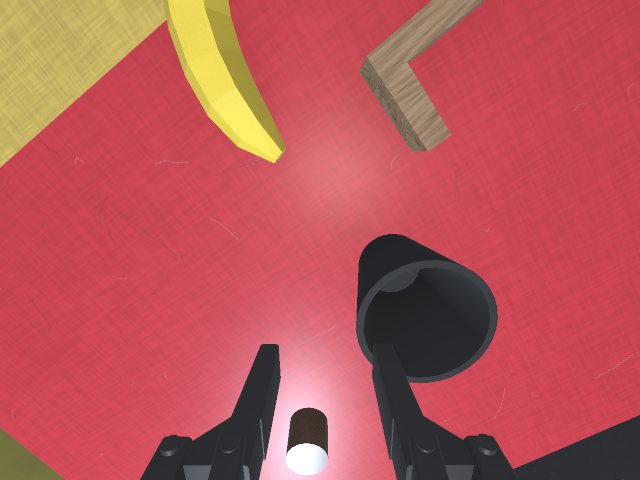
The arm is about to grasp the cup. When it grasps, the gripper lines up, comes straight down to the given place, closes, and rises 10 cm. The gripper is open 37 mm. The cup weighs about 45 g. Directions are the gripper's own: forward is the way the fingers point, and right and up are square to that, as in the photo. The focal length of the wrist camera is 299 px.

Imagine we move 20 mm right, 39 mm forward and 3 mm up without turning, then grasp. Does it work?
Yes
